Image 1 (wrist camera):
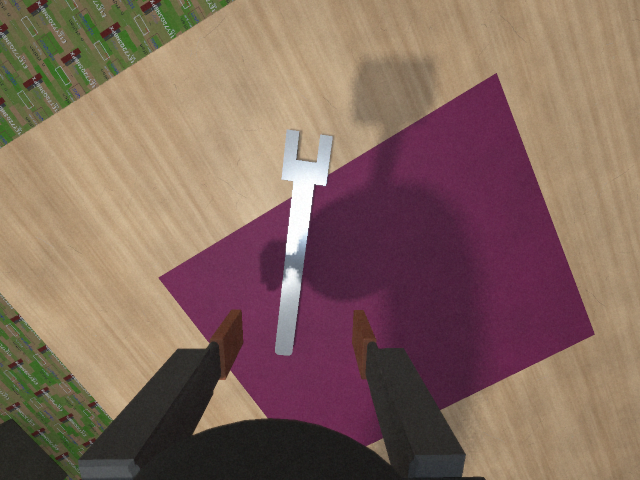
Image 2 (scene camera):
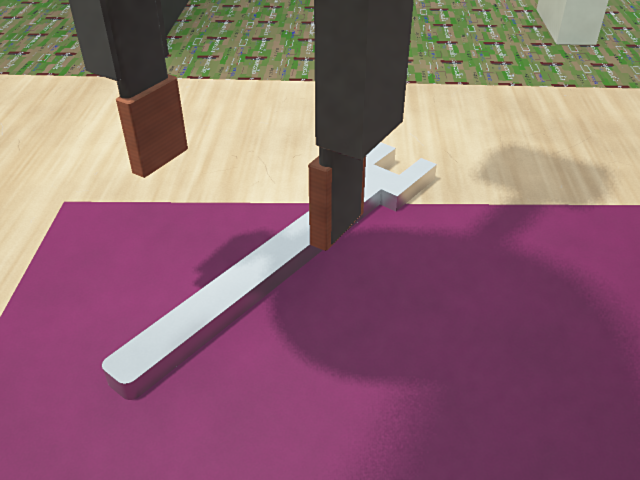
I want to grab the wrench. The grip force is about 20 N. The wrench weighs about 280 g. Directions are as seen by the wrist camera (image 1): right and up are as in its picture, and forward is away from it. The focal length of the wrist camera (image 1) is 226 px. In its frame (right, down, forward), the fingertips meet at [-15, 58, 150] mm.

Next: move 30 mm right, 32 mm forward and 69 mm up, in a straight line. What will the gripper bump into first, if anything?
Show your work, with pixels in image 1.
Path of the gripper's tip: [298, 326] to [339, 225]
Height above the table: 60 mm to 17 mm
Nothing is in the way.
Answer: Nothing
